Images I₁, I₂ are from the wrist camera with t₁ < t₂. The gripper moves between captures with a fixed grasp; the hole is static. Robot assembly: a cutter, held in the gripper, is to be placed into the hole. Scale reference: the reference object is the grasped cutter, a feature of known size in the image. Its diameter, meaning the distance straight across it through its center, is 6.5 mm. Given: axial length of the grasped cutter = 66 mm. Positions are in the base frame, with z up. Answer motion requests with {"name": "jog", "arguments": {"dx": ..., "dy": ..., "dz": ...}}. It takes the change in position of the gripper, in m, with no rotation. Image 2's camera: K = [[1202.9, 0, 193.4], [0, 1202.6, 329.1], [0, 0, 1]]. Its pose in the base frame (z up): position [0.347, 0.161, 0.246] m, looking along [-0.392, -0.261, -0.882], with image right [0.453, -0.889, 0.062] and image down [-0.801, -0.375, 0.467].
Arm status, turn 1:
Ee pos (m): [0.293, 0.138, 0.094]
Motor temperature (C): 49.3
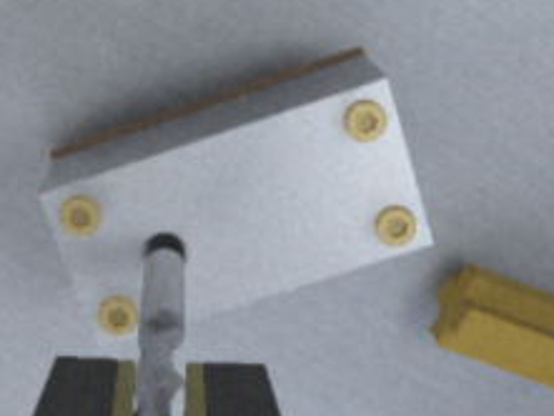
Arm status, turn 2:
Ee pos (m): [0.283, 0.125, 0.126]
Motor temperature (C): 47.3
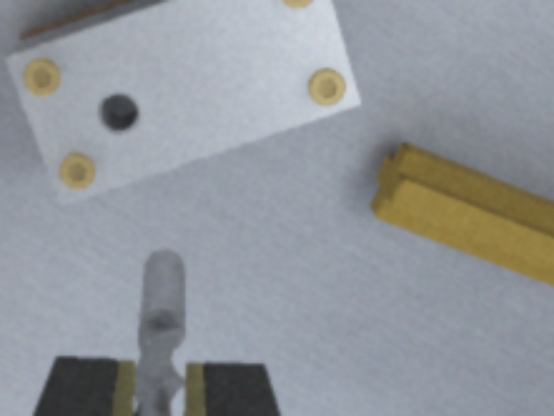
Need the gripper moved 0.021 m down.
{"name": "jog", "arguments": {"dx": 0.000, "dy": 0.000, "dz": -0.021}}

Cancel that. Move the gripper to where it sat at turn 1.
{"name": "jog", "arguments": {"dx": 0.010, "dy": 0.013, "dz": -0.032}}
